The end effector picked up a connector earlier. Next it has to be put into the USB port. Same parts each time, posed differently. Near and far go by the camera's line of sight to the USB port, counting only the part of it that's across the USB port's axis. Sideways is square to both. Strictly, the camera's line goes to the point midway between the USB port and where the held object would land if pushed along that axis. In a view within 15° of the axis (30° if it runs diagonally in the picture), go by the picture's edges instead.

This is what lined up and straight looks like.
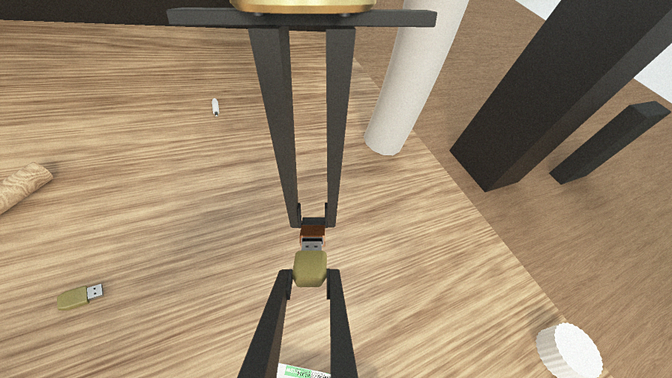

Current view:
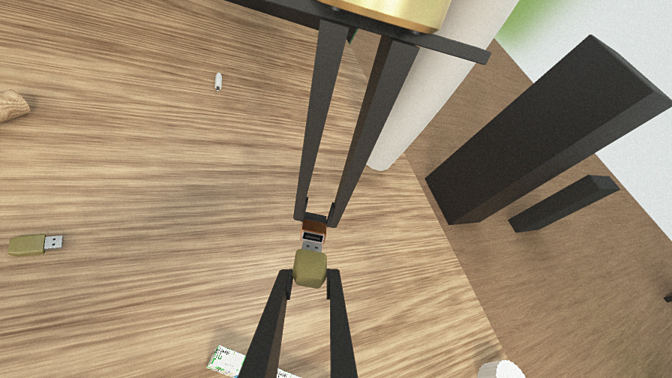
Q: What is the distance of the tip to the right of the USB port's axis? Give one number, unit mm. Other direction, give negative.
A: 0

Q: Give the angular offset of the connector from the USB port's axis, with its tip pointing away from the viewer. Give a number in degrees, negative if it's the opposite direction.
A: 0

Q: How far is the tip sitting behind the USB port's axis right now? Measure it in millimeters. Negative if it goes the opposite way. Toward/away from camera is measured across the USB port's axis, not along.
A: 2

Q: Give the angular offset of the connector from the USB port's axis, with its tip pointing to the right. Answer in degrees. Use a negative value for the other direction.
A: 0

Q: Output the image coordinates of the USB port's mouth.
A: [312, 237]

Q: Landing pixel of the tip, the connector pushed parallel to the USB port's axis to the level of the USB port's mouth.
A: [312, 239]

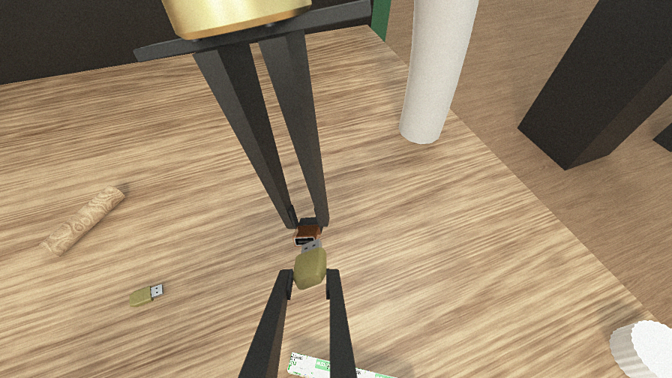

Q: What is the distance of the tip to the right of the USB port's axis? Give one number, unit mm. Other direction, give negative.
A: 5

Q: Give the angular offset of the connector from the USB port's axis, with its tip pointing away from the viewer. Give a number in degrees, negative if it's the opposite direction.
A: 4

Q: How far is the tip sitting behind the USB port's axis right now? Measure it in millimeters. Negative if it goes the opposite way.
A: -6

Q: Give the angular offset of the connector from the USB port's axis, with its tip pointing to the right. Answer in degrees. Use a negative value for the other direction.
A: -8

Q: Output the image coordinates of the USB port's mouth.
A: [304, 241]

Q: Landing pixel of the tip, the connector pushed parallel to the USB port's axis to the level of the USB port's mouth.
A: [314, 236]

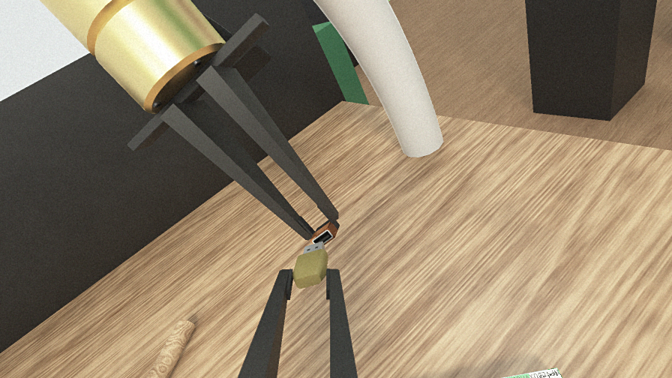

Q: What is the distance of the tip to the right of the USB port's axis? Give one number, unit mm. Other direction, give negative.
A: -2

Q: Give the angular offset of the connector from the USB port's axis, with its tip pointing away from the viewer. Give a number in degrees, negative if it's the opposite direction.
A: -5

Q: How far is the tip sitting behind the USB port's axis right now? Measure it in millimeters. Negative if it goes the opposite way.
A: 2

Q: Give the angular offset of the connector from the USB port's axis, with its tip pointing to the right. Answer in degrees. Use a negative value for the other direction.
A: -8

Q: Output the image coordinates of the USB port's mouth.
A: [322, 238]

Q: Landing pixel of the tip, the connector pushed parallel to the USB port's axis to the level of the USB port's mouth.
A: [318, 239]

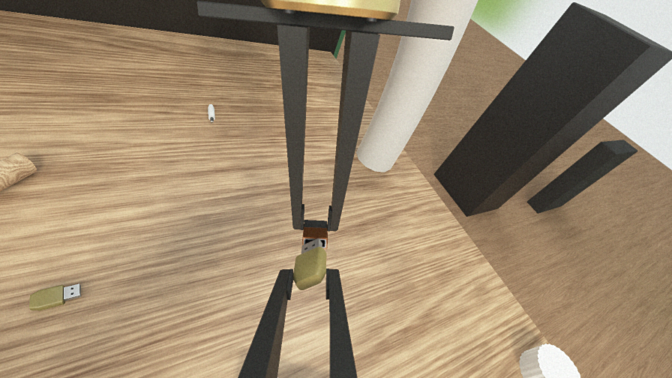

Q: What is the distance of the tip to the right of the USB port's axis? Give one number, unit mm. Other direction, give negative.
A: -2

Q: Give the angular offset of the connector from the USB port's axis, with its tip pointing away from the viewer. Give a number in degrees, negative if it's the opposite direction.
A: -3

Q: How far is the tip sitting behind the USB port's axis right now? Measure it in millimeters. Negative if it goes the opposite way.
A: 0

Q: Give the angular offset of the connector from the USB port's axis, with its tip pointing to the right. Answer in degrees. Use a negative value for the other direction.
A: 1

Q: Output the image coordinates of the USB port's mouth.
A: [314, 243]

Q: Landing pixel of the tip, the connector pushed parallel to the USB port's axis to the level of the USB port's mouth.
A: [312, 242]

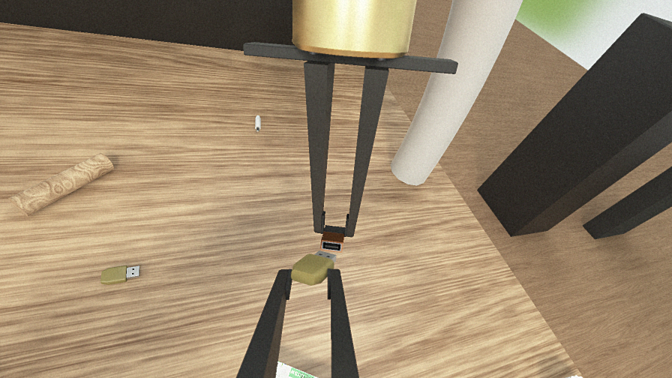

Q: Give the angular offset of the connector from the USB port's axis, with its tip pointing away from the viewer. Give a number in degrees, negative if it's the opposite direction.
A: 8

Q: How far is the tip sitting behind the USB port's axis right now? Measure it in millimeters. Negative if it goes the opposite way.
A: -7

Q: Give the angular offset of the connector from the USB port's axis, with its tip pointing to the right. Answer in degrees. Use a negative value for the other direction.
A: 17

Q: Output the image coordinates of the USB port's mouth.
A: [331, 246]

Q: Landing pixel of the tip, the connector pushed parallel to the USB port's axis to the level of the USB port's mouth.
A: [331, 236]

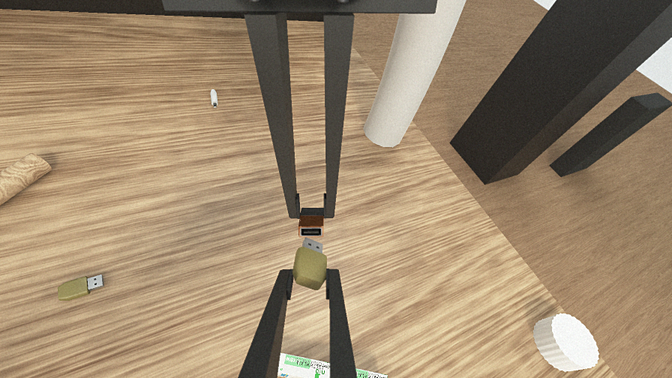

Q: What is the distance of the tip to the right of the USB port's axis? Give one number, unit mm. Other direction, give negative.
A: 2

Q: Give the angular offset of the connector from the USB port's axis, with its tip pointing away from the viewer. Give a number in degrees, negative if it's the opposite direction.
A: -1

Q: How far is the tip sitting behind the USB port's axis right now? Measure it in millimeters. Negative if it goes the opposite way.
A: 4

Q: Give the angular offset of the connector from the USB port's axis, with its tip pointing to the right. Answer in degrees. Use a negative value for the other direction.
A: 1

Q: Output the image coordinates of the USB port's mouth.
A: [311, 231]

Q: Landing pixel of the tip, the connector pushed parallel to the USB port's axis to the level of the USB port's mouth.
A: [313, 237]

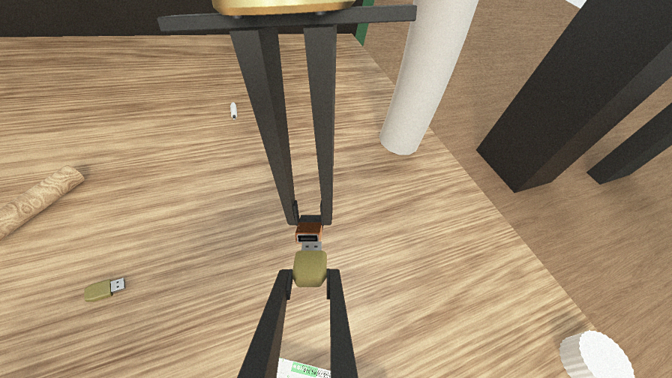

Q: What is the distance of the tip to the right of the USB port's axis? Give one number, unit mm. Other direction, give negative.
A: 4

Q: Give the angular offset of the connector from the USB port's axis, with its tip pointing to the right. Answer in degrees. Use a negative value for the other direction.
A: -4

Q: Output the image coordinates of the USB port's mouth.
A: [307, 238]

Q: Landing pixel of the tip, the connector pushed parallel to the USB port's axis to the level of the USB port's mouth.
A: [313, 238]
